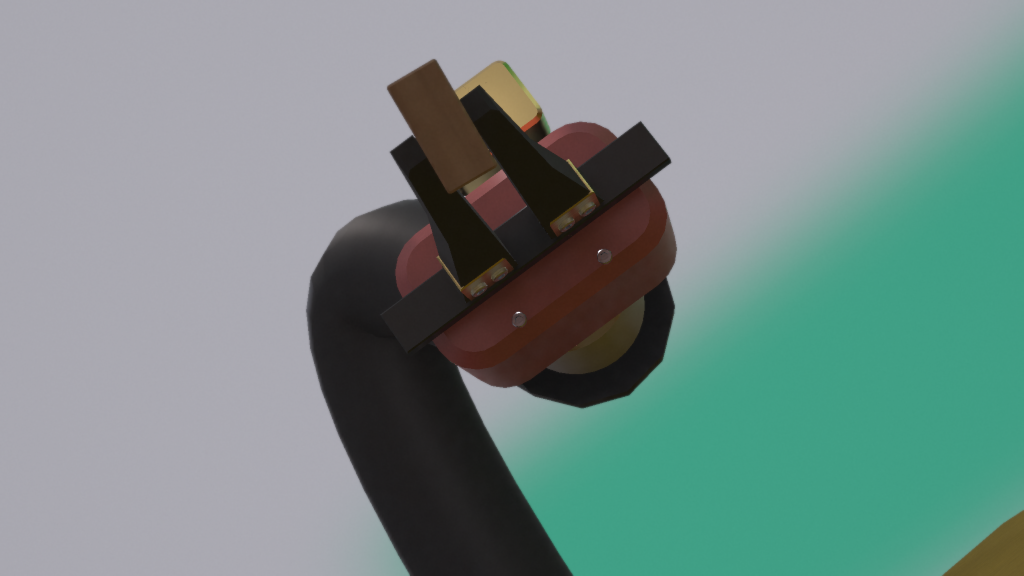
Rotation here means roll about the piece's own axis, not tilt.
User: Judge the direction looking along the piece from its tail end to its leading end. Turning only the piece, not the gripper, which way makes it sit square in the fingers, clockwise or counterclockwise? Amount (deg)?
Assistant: 6° clockwise

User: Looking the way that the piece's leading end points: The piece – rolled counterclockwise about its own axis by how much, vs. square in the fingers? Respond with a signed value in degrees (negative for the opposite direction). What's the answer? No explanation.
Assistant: 6

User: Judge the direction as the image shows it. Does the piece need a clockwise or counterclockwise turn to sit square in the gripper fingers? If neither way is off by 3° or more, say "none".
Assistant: Counterclockwise
